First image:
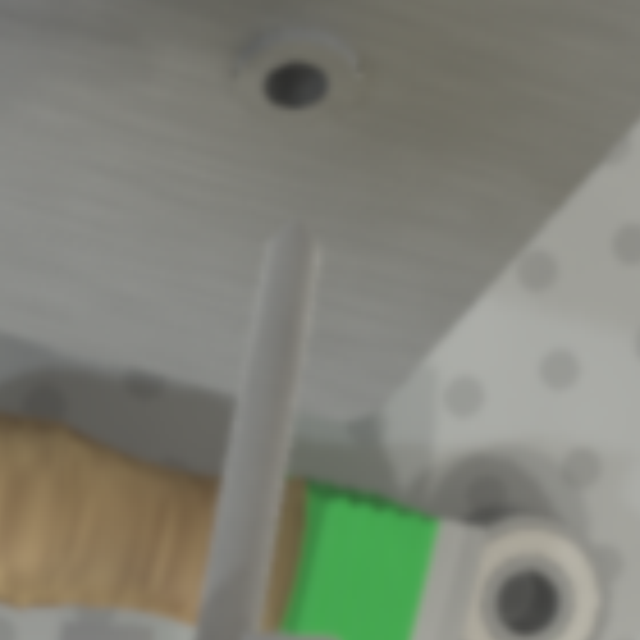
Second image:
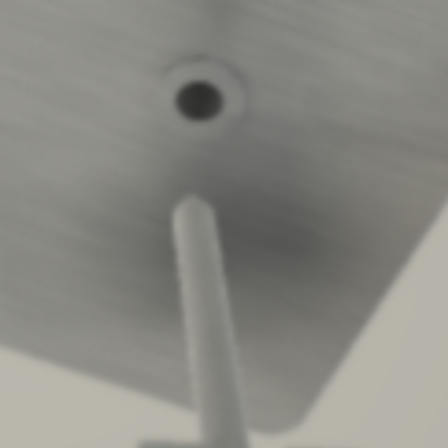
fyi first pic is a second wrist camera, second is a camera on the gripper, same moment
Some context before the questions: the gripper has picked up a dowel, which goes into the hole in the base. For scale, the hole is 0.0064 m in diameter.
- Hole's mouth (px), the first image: [295, 86]
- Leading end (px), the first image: [298, 226]
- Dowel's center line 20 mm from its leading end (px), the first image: [266, 406]
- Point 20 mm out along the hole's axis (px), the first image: [297, 241]
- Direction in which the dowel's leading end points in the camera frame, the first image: [0.26, -0.78, 0.57]
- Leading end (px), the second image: [191, 202]
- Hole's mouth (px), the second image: [199, 101]
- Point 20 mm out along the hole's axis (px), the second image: [190, 191]
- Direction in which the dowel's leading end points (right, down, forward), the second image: [0.02, -0.58, 0.81]
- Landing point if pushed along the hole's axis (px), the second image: [199, 113]
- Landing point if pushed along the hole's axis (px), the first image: [296, 72]
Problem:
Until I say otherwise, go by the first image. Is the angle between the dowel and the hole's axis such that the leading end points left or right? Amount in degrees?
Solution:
8 degrees right
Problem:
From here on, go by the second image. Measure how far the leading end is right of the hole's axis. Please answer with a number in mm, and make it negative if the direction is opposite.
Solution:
0.2
